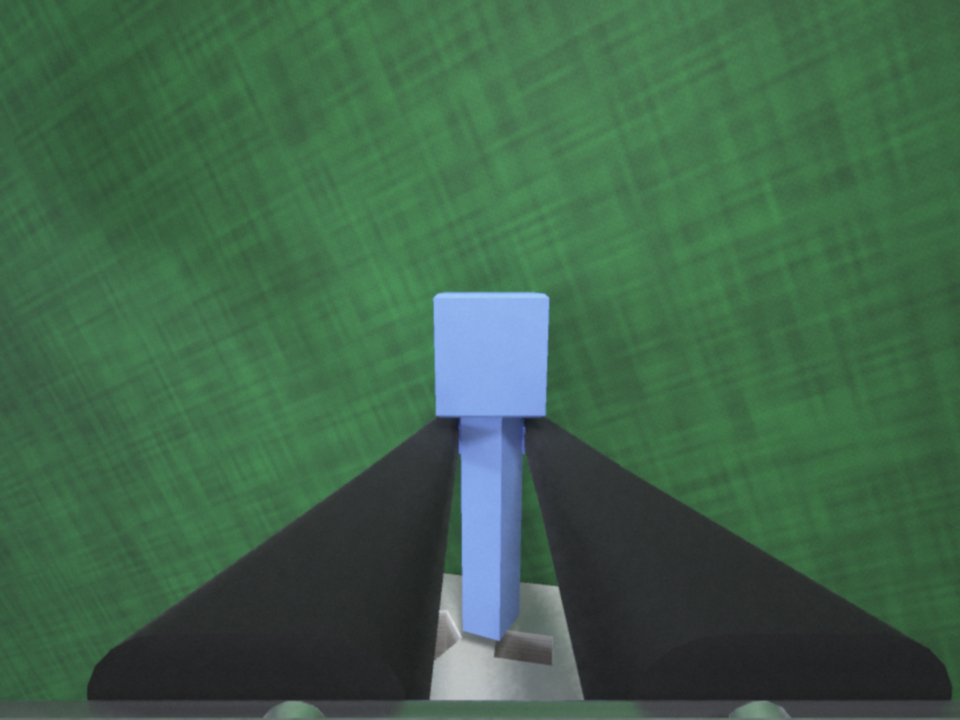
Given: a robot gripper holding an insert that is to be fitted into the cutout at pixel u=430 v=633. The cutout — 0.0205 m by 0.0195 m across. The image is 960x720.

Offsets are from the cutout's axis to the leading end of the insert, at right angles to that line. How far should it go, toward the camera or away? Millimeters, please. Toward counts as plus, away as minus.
-2.8 mm

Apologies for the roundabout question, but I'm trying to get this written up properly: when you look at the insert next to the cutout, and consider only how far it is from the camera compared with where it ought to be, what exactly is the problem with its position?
It's too close to the camera

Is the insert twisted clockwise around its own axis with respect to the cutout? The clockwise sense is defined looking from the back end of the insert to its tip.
No

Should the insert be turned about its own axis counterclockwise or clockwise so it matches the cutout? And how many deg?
9° clockwise

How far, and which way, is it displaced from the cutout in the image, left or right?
20.1 mm right

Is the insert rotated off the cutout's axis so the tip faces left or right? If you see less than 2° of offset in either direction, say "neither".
neither

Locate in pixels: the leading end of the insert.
x=488, y=615

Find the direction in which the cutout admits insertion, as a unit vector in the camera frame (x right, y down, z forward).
[0.00, 0.98, 0.18]

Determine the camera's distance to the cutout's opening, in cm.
16.8 cm

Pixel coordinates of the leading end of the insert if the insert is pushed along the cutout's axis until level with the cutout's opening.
x=488, y=637

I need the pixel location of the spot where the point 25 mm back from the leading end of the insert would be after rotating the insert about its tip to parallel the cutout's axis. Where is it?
x=488, y=549
